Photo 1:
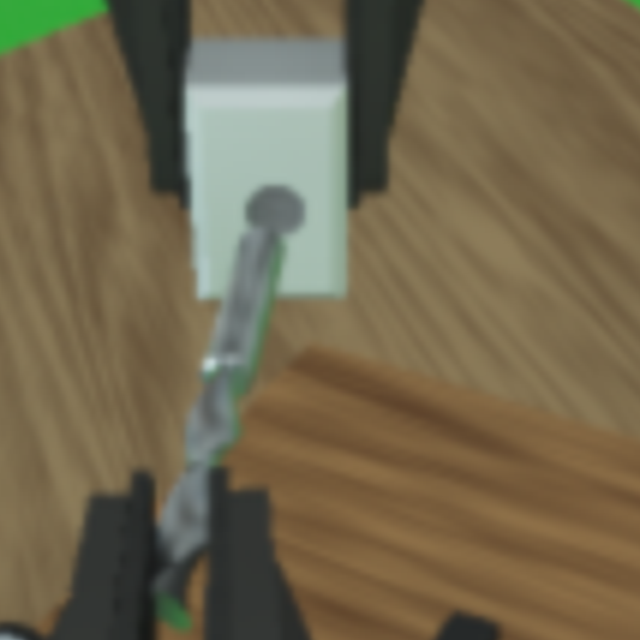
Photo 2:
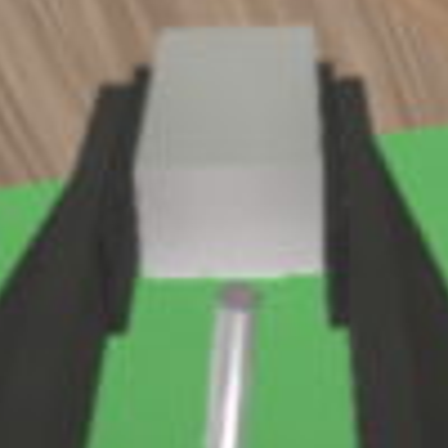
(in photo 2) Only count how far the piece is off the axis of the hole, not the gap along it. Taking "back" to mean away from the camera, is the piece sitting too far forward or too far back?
too far forward

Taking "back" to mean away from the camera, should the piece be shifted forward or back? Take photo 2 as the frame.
back

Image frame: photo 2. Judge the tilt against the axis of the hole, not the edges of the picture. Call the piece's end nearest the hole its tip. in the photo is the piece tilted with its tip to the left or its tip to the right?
right

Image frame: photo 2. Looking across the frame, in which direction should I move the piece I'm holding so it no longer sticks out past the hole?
To the right.
